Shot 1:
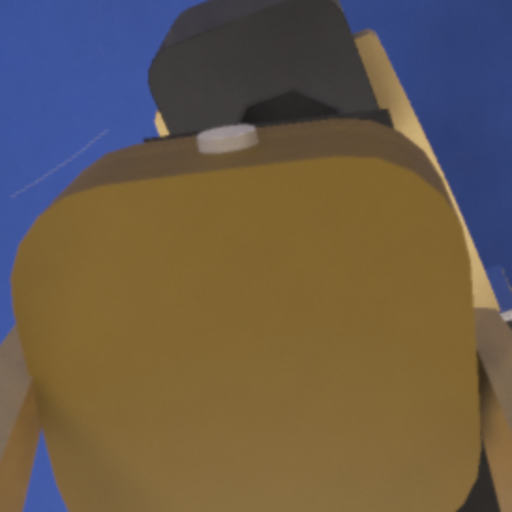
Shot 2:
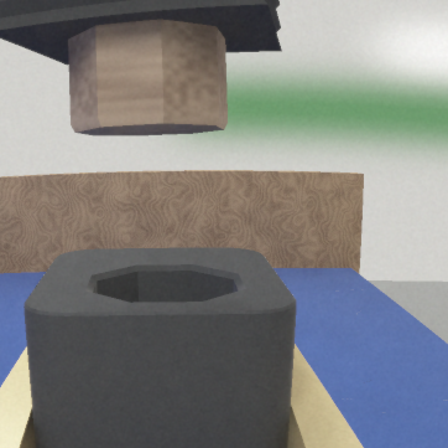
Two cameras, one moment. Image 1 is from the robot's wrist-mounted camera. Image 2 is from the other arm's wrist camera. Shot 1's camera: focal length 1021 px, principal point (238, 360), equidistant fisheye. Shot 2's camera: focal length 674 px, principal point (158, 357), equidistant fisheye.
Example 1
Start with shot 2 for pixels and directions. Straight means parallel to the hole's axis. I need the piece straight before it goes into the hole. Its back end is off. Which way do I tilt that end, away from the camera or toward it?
Toward the camera.
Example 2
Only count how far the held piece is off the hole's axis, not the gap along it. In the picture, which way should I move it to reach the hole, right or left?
right
